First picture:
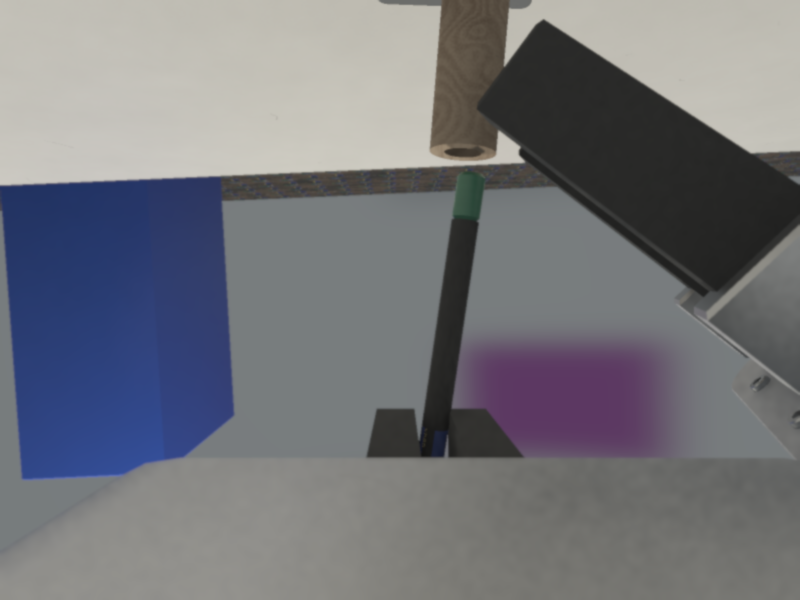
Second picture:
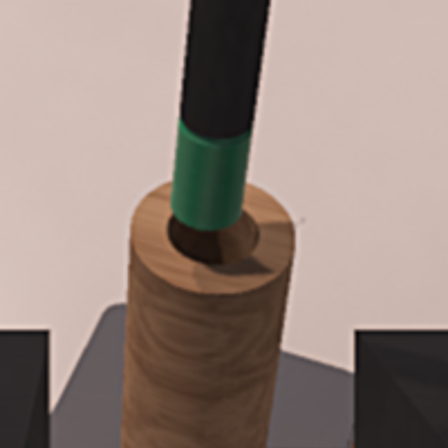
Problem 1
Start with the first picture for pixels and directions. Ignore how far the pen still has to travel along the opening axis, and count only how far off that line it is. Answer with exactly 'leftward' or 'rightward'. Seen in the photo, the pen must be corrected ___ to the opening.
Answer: leftward
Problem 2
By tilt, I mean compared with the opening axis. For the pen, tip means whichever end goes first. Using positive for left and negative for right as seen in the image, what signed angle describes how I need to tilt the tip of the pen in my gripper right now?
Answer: 3°
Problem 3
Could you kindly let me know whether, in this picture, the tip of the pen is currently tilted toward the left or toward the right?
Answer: The tip is tilted toward the right.
